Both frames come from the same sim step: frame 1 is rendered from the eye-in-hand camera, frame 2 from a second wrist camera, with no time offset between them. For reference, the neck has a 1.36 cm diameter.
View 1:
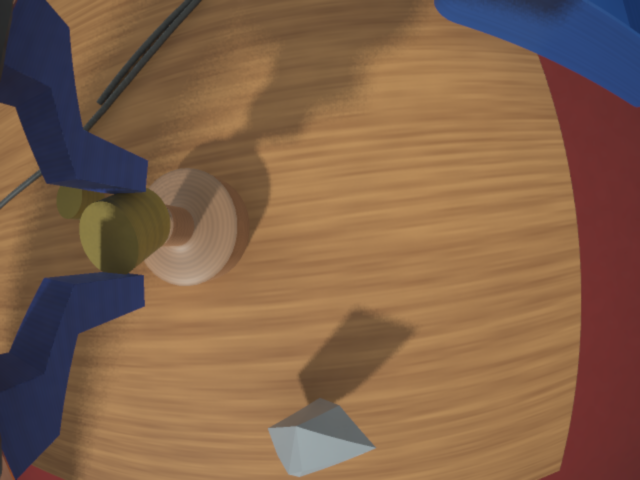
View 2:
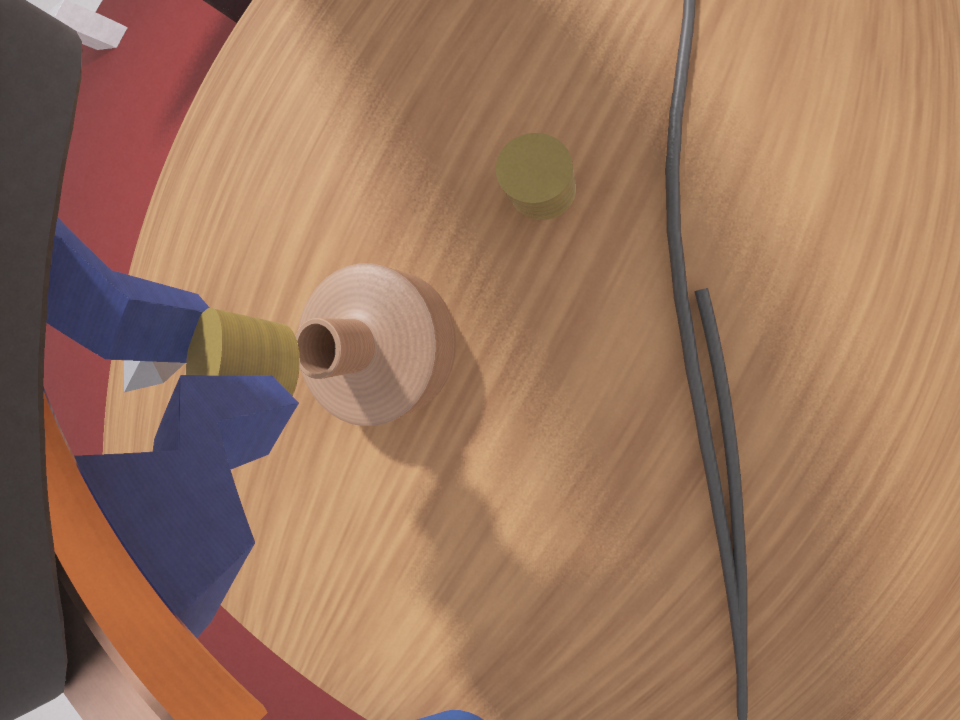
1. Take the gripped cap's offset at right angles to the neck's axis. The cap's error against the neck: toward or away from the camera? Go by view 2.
Away
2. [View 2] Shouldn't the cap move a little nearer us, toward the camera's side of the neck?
Yes
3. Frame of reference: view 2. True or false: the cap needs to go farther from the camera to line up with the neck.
False
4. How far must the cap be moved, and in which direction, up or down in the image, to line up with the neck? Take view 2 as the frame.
3.4 mm up
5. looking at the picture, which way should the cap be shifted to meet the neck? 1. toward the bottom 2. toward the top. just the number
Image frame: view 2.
2
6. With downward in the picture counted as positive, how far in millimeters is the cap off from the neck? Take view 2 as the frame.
+3.4 mm
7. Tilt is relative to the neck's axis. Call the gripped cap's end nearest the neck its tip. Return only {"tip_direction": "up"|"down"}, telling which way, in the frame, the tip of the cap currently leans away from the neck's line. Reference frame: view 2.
{"tip_direction": "down"}
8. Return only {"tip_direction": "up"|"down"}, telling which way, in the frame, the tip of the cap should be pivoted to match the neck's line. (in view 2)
{"tip_direction": "up"}
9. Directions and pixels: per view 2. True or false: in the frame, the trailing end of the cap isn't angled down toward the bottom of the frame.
True
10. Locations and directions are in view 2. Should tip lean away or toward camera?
away
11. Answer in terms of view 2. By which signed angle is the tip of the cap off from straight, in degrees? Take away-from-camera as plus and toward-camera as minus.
-15.8°
